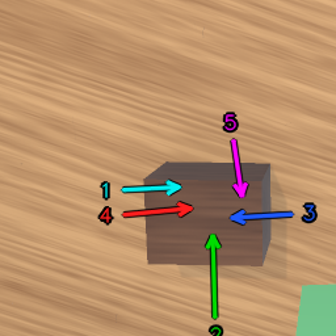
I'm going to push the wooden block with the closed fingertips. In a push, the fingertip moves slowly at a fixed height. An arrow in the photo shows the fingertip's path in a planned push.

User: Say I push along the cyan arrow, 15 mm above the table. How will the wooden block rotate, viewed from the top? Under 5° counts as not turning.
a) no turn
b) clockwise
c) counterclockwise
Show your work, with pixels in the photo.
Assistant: The push goes from (123, 189) to (178, 187).
In the photo, it goes mostly right.
The center of mass is at (211, 211).
The push's line passes above the center of mass.
Pushing right, above the center of mass, turns it clockwise.
Answer: b
